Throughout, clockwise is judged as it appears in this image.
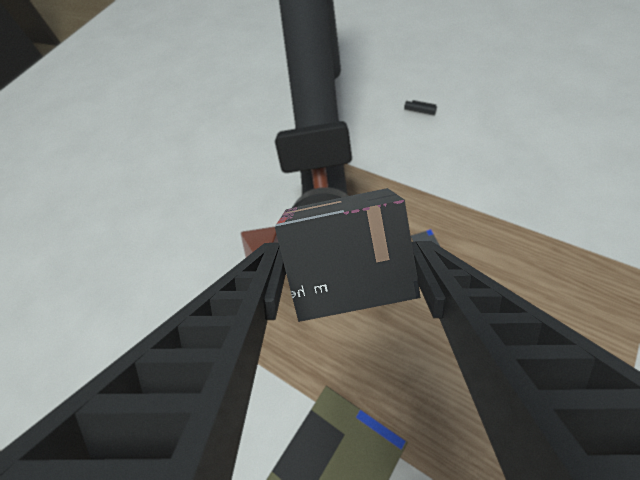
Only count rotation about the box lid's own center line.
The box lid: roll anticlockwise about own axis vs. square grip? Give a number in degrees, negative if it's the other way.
+11
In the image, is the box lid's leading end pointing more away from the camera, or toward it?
Away
